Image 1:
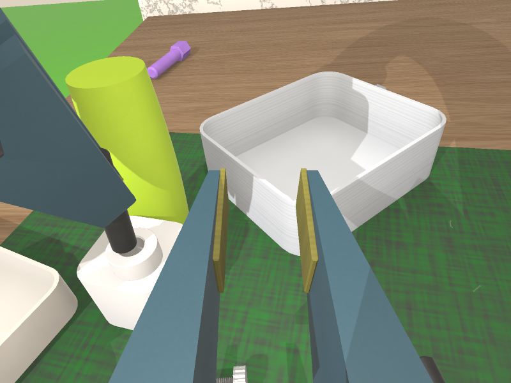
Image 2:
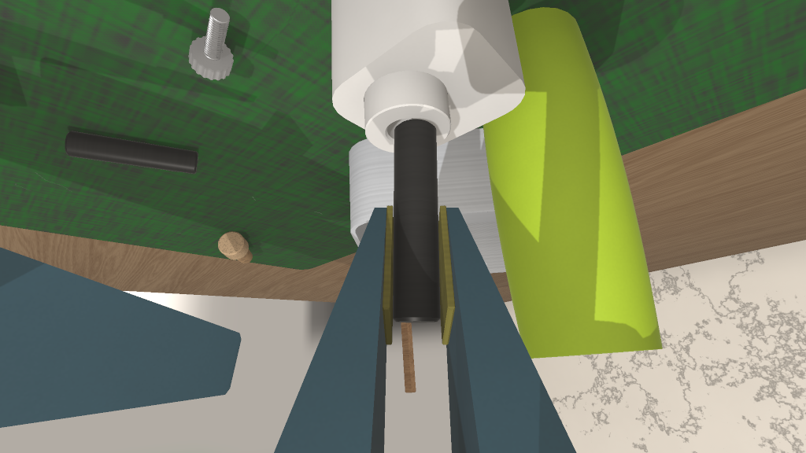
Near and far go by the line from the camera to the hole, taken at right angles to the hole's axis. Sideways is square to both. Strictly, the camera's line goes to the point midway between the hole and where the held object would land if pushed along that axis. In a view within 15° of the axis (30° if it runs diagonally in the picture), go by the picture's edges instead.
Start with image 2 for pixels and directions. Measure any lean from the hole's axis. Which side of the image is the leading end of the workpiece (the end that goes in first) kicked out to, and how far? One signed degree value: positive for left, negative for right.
-4.0°
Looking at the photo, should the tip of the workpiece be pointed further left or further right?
It should be pointed further left.
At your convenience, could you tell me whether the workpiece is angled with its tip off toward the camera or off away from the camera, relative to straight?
Toward
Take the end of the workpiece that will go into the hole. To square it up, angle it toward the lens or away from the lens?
Away from the lens
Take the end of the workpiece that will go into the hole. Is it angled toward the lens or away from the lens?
Toward the lens
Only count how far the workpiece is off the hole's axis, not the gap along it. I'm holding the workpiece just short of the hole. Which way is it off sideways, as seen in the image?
Right.
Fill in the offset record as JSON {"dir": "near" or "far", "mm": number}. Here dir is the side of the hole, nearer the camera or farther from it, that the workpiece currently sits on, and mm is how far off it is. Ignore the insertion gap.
{"dir": "near", "mm": 2.4}
